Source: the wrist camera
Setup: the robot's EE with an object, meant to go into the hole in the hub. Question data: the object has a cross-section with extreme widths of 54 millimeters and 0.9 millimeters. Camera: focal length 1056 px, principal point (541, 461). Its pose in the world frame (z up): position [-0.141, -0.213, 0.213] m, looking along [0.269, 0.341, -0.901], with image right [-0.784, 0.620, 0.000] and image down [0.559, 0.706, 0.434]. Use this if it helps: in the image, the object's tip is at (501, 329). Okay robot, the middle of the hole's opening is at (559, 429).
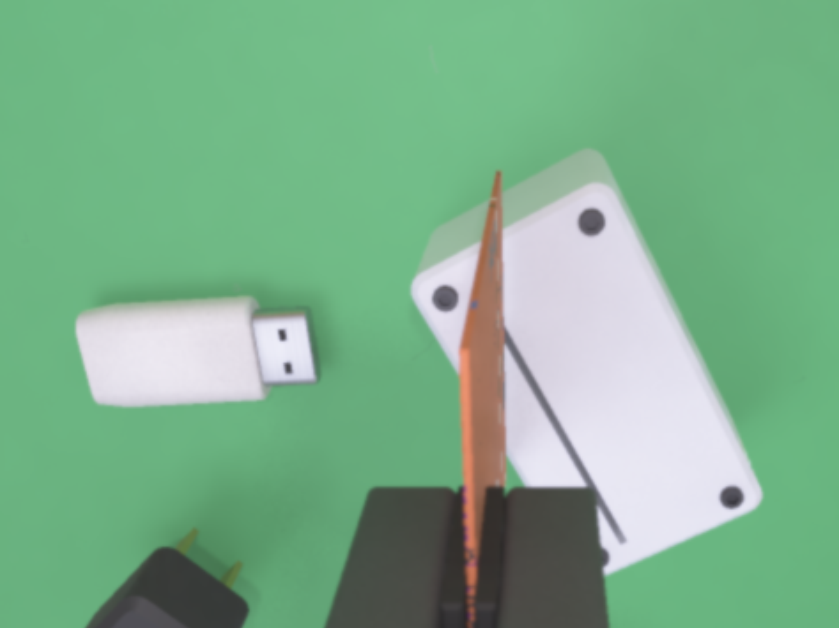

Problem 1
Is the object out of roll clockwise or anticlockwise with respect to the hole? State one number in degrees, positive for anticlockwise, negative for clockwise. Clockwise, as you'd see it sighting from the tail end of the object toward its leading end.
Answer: -28
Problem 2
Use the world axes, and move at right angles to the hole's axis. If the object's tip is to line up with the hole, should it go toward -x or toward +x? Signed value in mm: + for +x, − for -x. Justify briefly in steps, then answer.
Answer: Move to the right ≈ 10.7 mm, along [-0.77, 0.64, 0.00]
Move away from the viewer ≈ 20.0 mm, along [0.64, 0.77, 0.00]
x: 10.7 × -0.77 + 20.0 × 0.64 = 4.6 mm
=> 4.6
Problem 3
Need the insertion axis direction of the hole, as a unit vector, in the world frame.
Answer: [0.00, 0.00, -1.00]
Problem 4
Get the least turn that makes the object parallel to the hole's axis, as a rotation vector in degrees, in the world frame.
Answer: [0, 0, 0]
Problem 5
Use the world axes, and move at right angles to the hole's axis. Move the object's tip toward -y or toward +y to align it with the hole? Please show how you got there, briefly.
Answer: Move to the right ≈ 10.7 mm, along [-0.77, 0.64, 0.00]
Move away from the viewer ≈ 20.0 mm, along [0.64, 0.77, 0.00]
y: 10.7 × 0.64 + 20.0 × 0.77 = 22.2 mm
=> +y
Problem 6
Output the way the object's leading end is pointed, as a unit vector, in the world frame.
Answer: [0.00, 0.00, -1.00]
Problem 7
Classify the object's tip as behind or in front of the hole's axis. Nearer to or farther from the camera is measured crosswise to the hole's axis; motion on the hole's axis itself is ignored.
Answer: in front
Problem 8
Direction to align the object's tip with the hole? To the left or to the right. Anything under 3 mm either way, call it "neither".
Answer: right
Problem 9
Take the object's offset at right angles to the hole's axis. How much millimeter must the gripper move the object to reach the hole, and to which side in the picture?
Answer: 10.7 mm to the right
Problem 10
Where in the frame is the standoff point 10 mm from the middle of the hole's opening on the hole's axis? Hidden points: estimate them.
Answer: (559, 452)
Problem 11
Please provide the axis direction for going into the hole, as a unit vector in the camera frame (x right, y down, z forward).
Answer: [0.00, -0.43, 0.90]
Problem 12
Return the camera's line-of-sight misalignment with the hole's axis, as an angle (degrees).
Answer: 24°
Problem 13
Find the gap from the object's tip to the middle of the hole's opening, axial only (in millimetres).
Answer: 3.0 mm
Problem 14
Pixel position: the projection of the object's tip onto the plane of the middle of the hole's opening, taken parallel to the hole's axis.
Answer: (502, 324)
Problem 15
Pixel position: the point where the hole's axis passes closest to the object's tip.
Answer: (559, 436)
